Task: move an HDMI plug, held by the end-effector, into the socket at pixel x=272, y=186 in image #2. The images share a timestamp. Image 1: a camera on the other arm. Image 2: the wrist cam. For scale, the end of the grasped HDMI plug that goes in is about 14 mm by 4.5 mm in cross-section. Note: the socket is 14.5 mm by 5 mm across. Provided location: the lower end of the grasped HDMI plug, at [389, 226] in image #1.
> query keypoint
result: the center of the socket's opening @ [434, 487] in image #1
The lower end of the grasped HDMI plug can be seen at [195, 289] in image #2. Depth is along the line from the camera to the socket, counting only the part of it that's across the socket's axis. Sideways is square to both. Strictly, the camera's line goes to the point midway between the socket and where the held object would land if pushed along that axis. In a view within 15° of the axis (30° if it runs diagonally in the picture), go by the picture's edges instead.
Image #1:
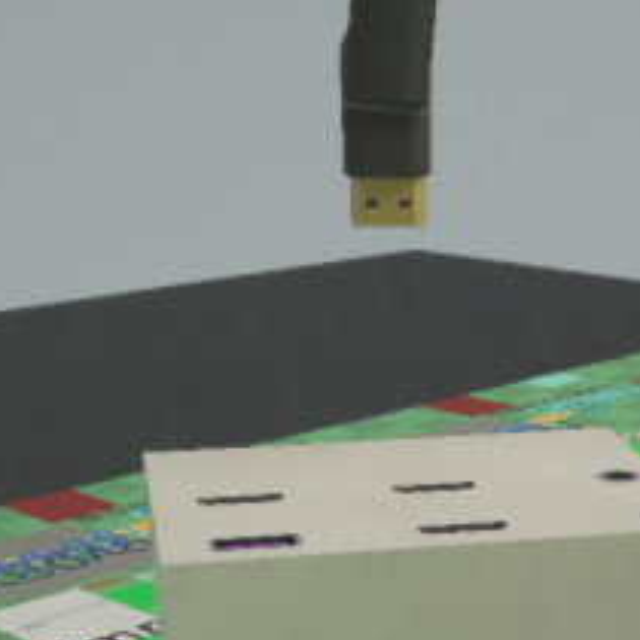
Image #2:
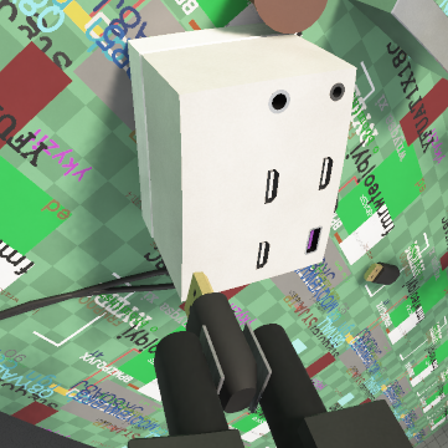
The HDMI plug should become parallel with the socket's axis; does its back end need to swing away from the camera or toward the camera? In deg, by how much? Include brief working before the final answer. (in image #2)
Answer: Tip at [195, 289]
30 mm back along its center line: [230, 376]
If it were straight, that would be at [235, 375]
The difference has a component of 1.8 px toward the camera
At about 2.06 px/mm, that's 1.8 / 2.06 = 0.9 mm
Its back end leans asin(0.9 / 30) = 2° that way, so its tip points away from the camera
Answer: Away, 2°
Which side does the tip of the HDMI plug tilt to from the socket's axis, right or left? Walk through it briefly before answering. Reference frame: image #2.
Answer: Tip at [195, 289]
30 mm back along its center line: [230, 376]
If it were straight, that would be at [235, 375]
The difference has a component of 4.2 px left
At about 4.2 px/mm, that's 4.2 / 4.2 = 1.0 mm
Its back end leans asin(1.0 / 30) = 2° that way, so its tip points right
Answer: Right
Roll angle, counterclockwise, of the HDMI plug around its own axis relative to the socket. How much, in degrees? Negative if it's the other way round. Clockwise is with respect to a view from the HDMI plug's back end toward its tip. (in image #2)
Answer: -10
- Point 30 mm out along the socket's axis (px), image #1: [432, 312]
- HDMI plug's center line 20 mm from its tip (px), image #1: [386, 112]
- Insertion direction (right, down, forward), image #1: [0.00, 0.92, 0.39]
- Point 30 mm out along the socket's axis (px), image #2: [314, 236]
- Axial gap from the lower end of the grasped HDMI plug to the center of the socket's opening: 38.3 mm
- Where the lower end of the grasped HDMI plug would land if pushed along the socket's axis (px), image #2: [157, 211]
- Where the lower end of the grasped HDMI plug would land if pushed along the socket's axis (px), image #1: [394, 428]
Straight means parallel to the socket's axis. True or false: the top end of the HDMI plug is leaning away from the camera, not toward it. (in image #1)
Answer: True
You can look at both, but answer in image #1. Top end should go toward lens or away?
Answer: toward
